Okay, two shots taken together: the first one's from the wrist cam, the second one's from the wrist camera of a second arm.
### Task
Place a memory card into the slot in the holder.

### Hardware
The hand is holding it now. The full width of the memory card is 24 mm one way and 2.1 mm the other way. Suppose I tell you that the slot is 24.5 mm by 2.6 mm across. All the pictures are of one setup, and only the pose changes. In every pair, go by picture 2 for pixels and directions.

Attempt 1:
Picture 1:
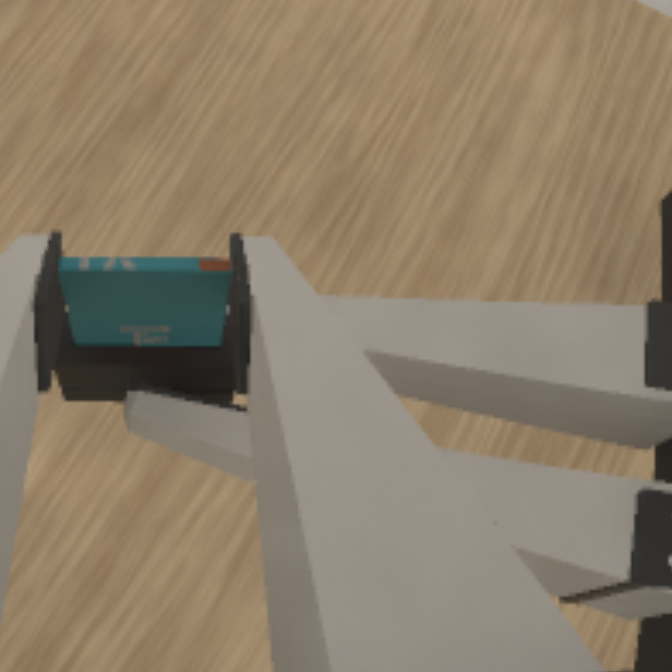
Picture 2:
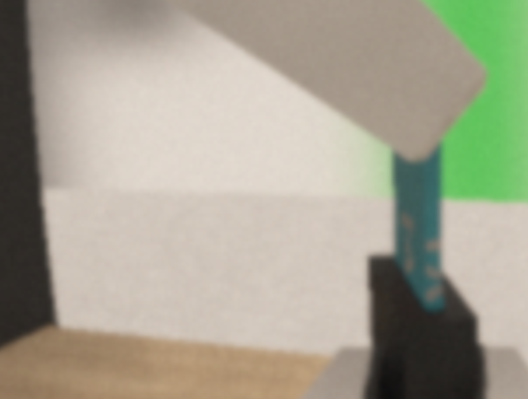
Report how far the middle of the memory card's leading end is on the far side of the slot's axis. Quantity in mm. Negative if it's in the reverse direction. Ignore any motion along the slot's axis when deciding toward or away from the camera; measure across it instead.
-0.1
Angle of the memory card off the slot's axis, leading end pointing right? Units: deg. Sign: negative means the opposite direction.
0
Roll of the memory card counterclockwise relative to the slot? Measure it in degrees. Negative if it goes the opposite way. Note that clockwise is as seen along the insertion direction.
0
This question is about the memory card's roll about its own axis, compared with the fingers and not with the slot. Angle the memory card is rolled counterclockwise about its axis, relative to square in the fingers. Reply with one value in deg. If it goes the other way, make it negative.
0
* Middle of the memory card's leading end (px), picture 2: (416, 282)

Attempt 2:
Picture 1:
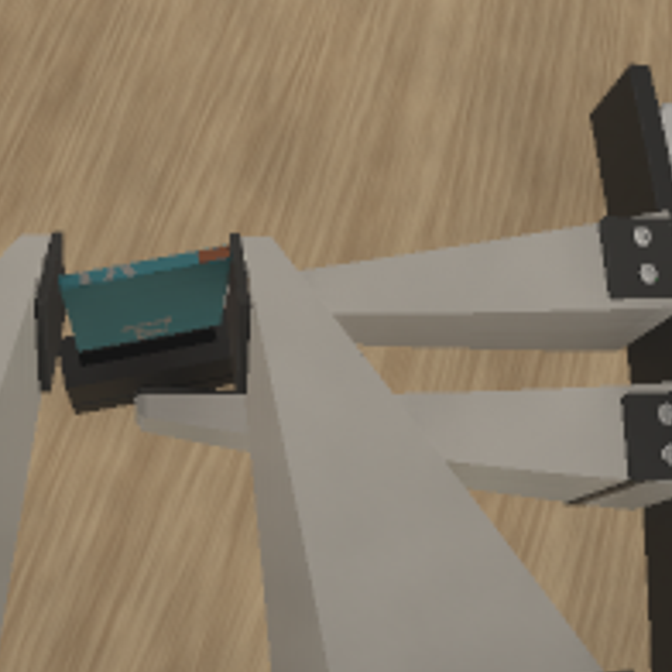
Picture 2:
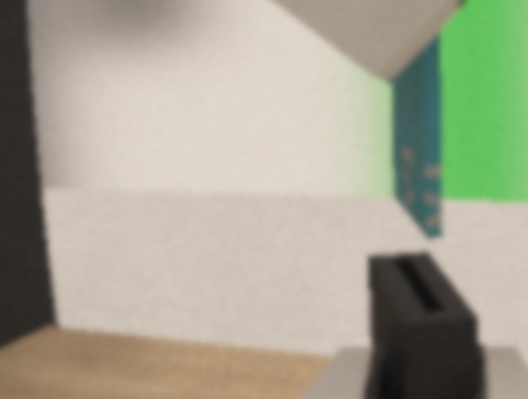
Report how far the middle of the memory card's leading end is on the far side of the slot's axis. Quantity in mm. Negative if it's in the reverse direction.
-0.2
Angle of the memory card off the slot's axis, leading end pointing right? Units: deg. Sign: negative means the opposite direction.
0
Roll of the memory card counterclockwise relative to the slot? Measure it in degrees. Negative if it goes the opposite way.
0
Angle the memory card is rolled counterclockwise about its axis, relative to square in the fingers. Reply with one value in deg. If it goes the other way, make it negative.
12
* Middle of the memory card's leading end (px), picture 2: (416, 216)

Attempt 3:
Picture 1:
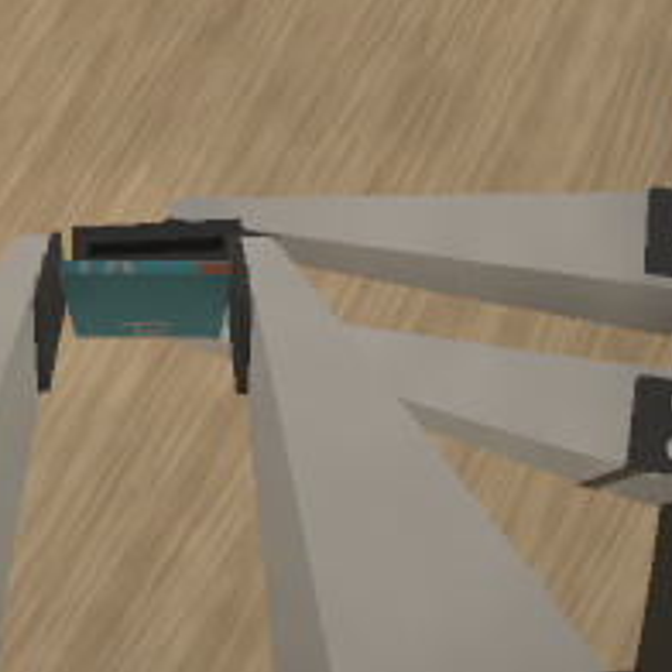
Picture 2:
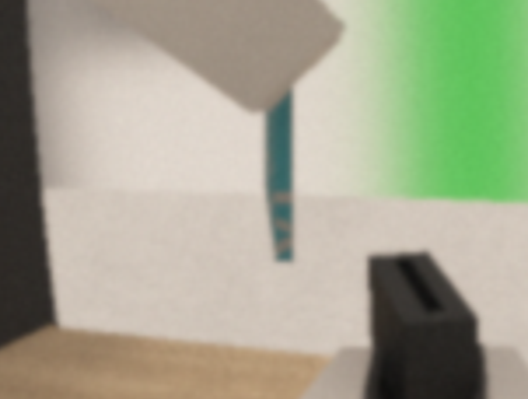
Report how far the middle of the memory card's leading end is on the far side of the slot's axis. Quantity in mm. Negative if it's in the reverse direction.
-2.6
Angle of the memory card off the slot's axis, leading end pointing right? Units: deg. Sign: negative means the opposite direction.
-3
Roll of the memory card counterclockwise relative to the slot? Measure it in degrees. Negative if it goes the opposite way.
0
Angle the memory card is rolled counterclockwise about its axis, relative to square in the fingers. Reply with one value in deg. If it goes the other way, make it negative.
0
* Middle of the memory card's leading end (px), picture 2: (277, 224)
